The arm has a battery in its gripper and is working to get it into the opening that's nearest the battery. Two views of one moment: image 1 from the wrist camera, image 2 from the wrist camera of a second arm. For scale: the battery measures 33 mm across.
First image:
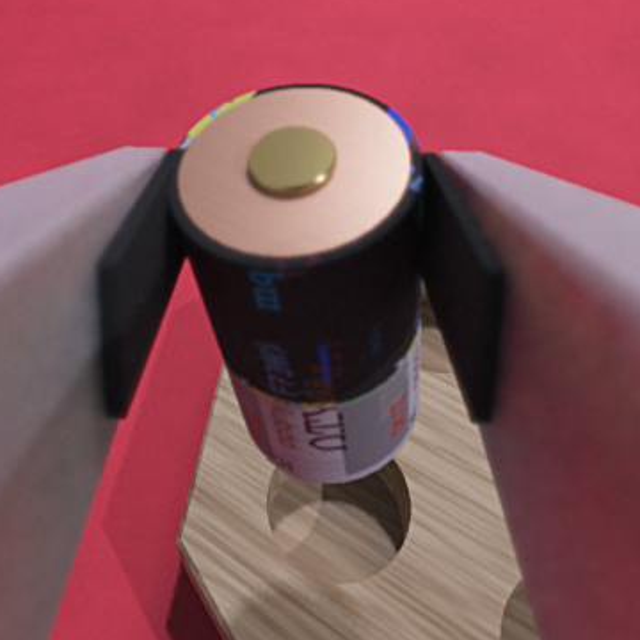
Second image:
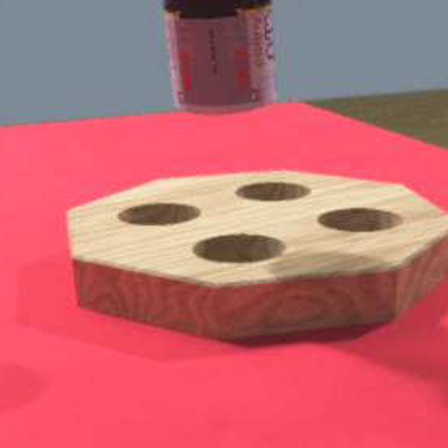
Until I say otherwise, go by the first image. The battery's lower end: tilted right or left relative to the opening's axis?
Right
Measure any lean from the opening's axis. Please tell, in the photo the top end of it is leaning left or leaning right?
left
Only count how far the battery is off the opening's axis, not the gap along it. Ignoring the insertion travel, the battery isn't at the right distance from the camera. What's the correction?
Bring it closer to the camera.
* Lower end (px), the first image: (330, 391)
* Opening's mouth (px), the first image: (338, 500)
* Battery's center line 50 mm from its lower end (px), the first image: (301, 217)
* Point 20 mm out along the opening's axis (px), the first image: (342, 465)
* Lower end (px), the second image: (226, 101)
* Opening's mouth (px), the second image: (239, 247)
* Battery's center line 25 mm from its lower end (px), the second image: (218, 18)
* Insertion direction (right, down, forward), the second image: [0.02, 0.89, 0.46]
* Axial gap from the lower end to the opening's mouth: 50.1 mm
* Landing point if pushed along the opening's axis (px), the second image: (231, 250)
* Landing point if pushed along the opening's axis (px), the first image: (322, 495)
